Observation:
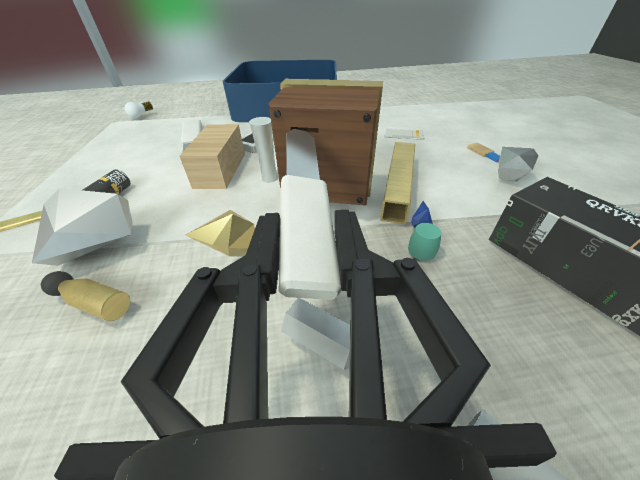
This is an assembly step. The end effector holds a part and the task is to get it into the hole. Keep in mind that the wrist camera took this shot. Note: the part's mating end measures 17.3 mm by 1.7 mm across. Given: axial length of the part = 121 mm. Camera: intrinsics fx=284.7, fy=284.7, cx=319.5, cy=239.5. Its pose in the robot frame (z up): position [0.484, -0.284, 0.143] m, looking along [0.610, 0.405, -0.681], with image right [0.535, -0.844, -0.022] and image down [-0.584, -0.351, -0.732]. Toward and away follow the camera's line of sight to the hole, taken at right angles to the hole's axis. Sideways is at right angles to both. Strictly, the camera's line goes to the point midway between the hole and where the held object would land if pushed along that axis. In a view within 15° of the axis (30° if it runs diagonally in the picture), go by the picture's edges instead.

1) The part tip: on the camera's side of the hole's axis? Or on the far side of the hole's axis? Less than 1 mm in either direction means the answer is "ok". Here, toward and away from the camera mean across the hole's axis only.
far side
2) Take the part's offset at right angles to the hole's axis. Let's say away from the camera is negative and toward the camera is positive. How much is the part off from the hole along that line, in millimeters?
-1.5 mm
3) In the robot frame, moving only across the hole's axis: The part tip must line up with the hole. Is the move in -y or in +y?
-y
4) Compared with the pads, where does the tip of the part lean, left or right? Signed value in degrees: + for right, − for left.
-2.7
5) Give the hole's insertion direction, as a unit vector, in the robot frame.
[0.93, 0.37, 0.00]
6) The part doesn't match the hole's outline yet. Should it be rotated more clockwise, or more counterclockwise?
It should be rotated more counterclockwise.
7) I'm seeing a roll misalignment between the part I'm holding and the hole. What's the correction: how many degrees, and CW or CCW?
15.6° CCW
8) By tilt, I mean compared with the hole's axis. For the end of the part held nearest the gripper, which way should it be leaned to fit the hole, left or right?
left
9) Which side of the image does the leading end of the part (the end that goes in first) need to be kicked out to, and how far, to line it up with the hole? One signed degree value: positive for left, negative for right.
-15.2°
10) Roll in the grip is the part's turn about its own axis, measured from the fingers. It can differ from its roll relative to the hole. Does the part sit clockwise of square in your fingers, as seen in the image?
Yes
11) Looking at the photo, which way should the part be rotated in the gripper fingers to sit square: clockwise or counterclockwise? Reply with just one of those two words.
counterclockwise
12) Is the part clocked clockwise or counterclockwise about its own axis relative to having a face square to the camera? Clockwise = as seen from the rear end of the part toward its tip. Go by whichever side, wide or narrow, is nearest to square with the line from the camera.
clockwise
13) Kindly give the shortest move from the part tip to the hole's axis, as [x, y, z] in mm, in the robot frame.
[1.0, -2.4, 0.1]
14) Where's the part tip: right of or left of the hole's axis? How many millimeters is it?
left, 2.2 mm
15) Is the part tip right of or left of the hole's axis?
left
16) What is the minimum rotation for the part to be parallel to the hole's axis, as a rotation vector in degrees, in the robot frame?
[-2, 5, -15]
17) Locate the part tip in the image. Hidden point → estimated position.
x=300, y=130
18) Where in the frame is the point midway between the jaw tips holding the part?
x=307, y=222
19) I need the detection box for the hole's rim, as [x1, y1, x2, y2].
[290, 126, 318, 132]
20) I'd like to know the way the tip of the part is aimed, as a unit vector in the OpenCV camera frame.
[-0.08, -0.74, 0.67]
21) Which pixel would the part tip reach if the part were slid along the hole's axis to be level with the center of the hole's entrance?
x=300, y=129
